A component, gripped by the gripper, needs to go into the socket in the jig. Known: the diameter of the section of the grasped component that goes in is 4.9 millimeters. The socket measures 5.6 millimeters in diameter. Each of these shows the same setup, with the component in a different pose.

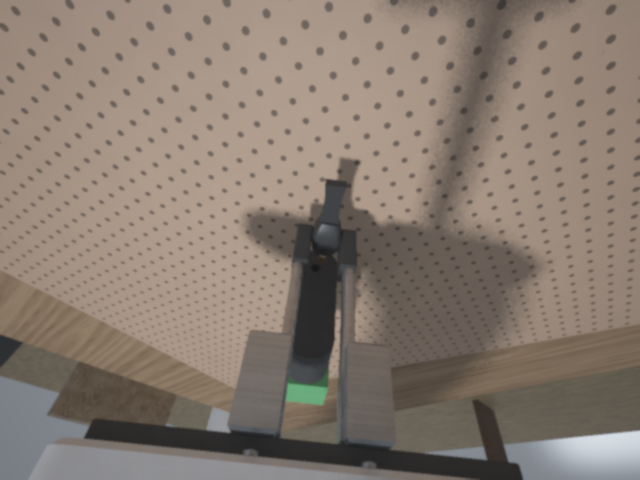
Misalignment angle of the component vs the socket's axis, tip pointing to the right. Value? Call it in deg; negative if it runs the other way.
-1

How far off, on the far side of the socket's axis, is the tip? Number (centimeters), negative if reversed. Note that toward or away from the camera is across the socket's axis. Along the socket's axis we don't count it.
-0.14
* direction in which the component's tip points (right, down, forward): [-0.11, 0.67, 0.74]

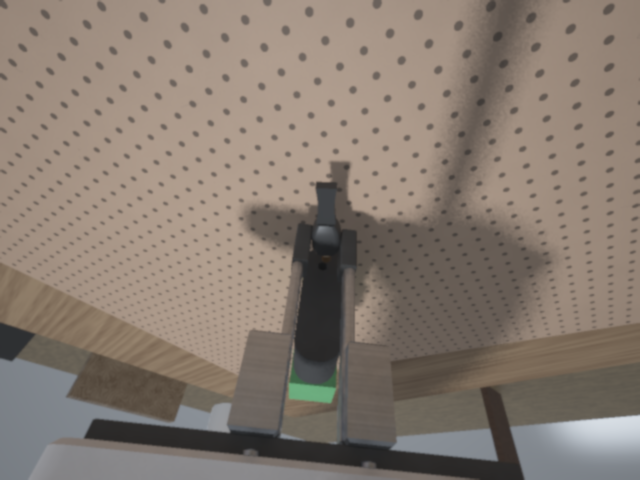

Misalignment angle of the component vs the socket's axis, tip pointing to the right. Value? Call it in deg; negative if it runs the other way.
5

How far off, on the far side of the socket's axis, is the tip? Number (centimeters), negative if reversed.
0.16
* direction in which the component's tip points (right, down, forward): [0.01, 0.64, 0.77]
